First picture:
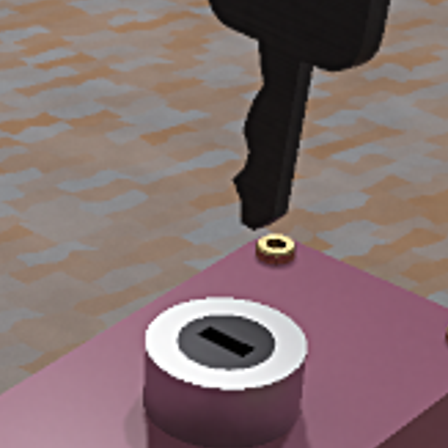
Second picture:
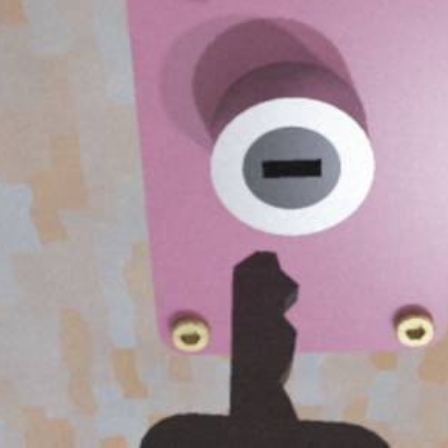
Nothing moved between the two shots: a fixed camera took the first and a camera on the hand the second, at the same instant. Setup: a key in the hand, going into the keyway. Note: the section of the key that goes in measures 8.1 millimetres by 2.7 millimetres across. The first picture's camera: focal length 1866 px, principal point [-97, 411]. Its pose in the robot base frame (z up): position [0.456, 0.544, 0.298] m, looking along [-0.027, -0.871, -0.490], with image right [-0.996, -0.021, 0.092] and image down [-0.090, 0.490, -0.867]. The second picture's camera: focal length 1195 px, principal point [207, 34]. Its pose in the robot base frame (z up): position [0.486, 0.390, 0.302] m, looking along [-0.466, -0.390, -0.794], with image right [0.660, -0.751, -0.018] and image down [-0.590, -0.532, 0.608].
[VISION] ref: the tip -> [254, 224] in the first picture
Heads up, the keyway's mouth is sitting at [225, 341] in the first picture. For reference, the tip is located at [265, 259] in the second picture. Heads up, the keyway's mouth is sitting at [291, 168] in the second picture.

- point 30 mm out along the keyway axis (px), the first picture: [239, 157]
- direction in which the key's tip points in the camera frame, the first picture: [-0.05, 0.84, 0.54]
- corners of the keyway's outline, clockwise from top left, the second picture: [261, 160], [321, 158], [321, 176], [262, 178]
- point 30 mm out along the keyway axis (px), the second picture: [300, 308]
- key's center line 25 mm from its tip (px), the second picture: [266, 424]
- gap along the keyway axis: 21.6 mm
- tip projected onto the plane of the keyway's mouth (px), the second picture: [263, 163]
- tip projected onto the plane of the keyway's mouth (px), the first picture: [243, 355]
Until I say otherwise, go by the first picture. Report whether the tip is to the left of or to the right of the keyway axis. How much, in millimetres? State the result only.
right, 2.7 mm
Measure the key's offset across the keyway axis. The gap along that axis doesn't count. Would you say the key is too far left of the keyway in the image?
No
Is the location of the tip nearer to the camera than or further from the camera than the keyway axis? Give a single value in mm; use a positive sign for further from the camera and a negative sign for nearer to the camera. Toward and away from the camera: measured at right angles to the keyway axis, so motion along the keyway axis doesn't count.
-3.1
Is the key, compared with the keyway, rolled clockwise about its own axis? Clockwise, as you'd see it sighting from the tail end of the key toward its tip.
yes
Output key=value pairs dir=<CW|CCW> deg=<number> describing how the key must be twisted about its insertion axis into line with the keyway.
dir=CCW deg=6
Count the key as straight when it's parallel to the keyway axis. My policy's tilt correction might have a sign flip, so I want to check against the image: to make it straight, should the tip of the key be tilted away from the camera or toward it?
The tip should be tilted away from the camera.
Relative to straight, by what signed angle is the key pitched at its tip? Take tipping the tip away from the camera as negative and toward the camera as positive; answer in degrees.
+5°
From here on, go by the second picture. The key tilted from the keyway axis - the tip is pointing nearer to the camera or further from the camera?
nearer
